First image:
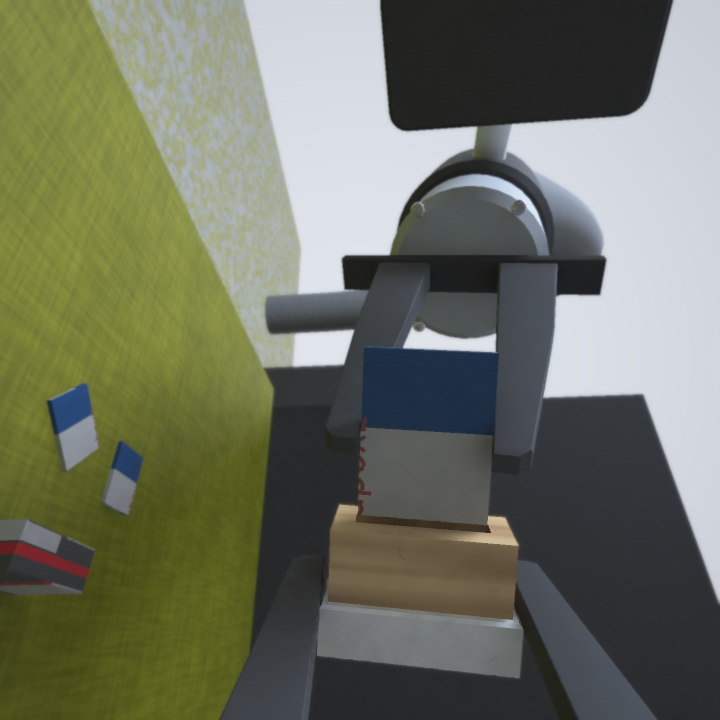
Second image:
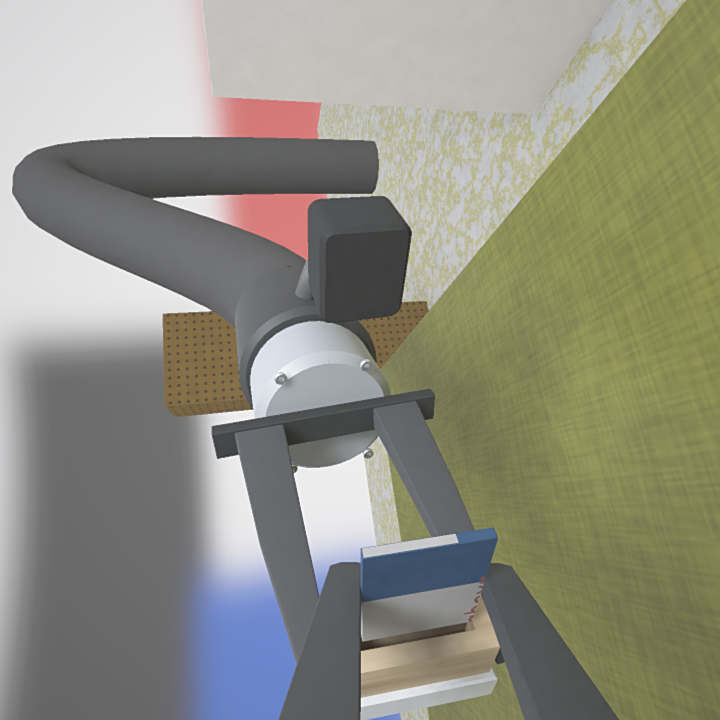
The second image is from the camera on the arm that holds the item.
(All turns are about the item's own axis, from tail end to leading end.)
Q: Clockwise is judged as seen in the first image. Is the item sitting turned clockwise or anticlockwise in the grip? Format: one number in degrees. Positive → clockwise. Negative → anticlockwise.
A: -9.9

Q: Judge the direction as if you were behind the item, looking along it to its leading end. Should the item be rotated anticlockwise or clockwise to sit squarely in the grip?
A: Clockwise

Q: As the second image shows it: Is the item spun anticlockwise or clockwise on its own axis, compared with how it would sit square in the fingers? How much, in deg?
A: 9.9° anticlockwise

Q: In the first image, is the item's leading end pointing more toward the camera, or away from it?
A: Away
